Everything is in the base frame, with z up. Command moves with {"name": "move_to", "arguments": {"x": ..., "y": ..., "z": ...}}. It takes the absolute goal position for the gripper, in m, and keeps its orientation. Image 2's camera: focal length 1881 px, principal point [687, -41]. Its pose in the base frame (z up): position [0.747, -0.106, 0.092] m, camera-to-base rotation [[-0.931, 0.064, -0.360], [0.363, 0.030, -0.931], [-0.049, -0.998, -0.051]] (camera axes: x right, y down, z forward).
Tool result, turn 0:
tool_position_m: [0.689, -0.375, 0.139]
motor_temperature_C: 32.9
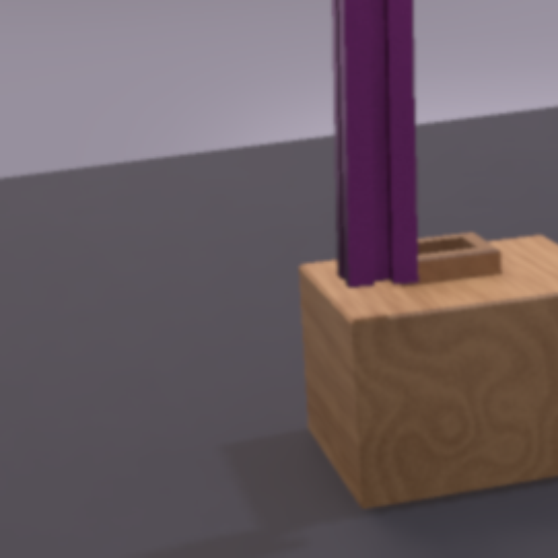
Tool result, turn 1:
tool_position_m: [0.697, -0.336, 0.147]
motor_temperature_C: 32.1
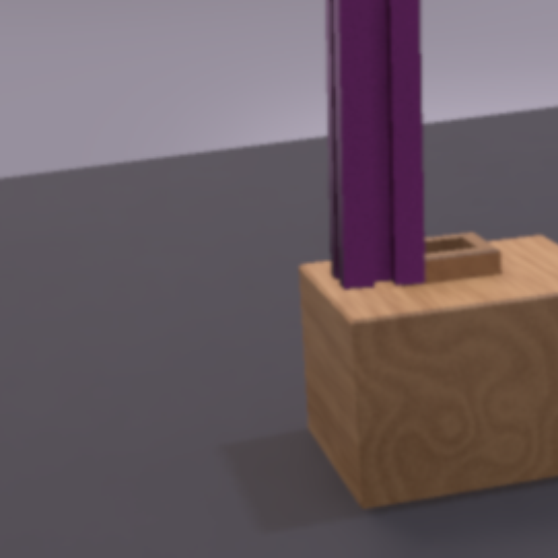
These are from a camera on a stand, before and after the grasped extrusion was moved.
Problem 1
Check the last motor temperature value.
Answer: 32.1 C

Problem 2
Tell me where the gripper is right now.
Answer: [0.697, -0.336, 0.147]

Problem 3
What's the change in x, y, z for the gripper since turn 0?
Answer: [0.008, 0.039, 0.008]
